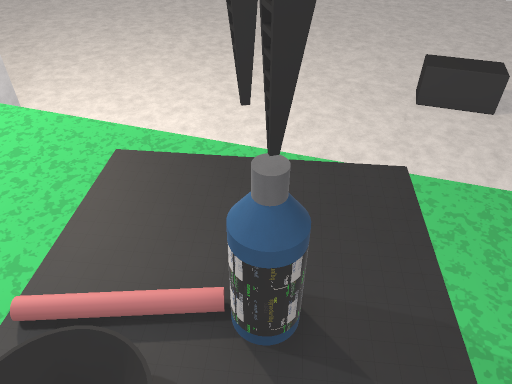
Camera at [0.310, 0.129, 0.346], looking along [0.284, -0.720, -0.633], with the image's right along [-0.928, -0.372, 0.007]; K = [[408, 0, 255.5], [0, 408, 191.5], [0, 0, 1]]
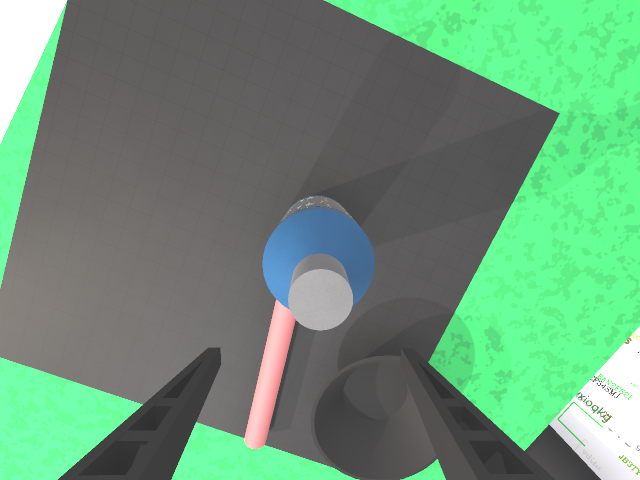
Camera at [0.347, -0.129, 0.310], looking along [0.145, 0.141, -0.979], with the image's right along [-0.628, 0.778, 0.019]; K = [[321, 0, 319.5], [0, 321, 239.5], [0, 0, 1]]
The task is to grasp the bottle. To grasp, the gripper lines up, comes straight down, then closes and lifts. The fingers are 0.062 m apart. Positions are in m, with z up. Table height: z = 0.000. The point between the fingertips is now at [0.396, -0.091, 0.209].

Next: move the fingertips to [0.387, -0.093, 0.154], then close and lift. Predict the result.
It's held firmly, and lifts cleanly.

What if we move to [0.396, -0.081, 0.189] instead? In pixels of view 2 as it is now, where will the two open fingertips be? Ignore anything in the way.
[254, 341] and [404, 342]

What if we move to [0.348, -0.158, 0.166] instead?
[185, 130] and [330, 133]
